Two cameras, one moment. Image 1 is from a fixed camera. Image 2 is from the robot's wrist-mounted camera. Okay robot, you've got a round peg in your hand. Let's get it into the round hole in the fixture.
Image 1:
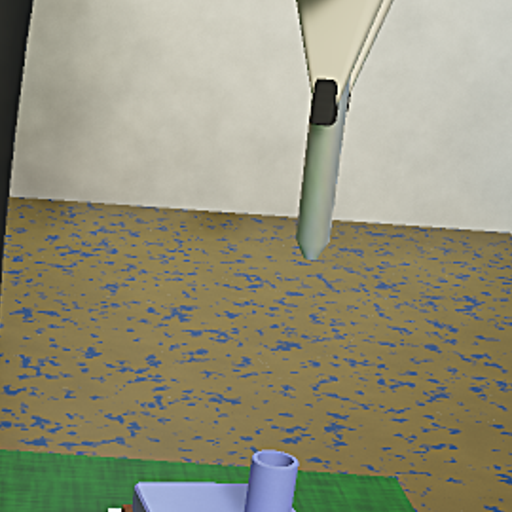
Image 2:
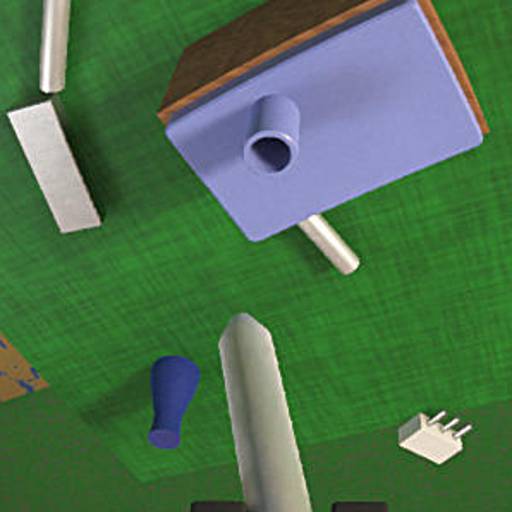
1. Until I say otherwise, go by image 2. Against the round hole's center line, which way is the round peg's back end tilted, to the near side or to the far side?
Near side
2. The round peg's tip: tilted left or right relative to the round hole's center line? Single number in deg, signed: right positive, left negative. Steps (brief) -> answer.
Tip at (241, 321)
50 mm back along its center line: (278, 506)
If it were straight, that would be at (221, 511)
The difference has a component of 55.4 px right
At about 5.5 px/mm, that's 55.4 / 5.5 = 10.1 mm
Its back end leans asin(10.1 / 50) = 12° that way, so its tip points left
So: -12
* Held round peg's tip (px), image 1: (310, 256)
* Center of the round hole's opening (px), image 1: (275, 459)
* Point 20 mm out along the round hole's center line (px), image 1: (282, 408)
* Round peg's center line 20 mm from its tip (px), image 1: (316, 204)
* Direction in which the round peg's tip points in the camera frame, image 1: [0.01, 0.85, 0.53]
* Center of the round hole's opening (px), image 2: (269, 155)
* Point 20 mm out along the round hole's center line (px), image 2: (266, 189)
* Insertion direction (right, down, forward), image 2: [0.01, -0.77, 0.63]
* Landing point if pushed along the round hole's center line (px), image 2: (261, 151)
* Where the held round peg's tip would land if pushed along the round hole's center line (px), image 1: (280, 457)
